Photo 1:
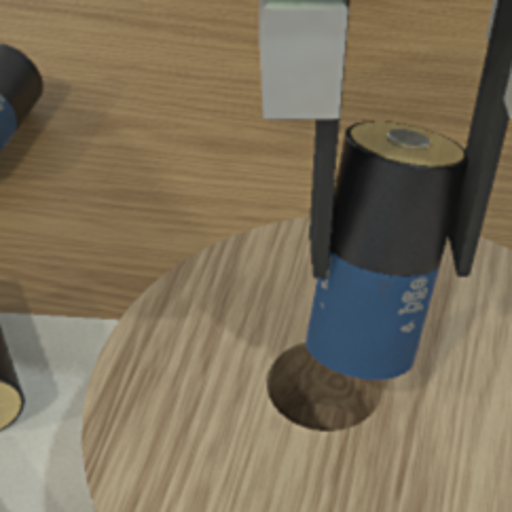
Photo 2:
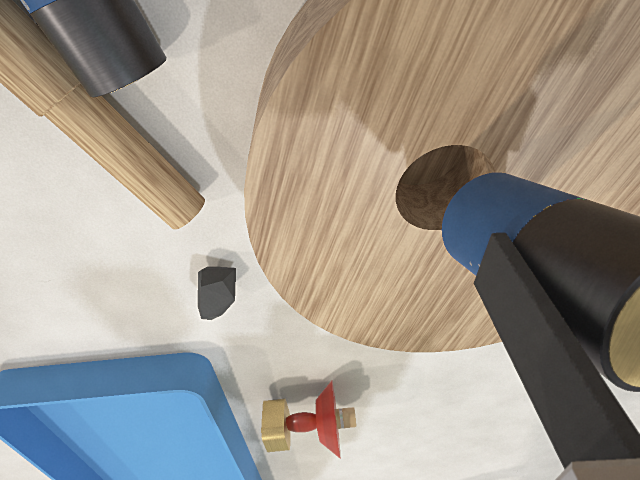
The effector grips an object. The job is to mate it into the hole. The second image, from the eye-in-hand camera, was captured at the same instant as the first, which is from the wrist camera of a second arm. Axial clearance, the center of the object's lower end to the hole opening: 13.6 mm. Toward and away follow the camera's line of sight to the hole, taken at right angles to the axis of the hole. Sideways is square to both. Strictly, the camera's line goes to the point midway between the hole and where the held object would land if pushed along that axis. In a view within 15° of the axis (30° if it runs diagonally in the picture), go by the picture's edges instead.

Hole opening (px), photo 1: (324, 384)
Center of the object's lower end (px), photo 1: (359, 350)
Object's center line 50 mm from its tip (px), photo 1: (407, 142)
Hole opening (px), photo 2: (445, 190)
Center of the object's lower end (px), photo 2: (486, 221)
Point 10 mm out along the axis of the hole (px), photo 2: (455, 210)
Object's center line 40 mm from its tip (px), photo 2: (620, 292)
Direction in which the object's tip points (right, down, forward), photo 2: [-0.20, -0.35, 0.92]
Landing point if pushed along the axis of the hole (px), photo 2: (469, 193)
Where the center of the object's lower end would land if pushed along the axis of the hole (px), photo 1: (355, 386)
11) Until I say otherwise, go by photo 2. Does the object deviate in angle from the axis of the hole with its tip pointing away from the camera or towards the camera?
Away
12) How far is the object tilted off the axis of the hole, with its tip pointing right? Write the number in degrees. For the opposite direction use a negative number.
-17
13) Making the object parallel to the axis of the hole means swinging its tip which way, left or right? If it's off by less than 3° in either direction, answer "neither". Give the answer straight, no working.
Right
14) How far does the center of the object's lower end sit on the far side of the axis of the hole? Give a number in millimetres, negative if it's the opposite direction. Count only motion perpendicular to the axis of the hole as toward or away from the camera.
+5.1
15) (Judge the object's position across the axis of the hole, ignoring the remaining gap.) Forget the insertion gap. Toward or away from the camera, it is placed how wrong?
Too far away from the camera
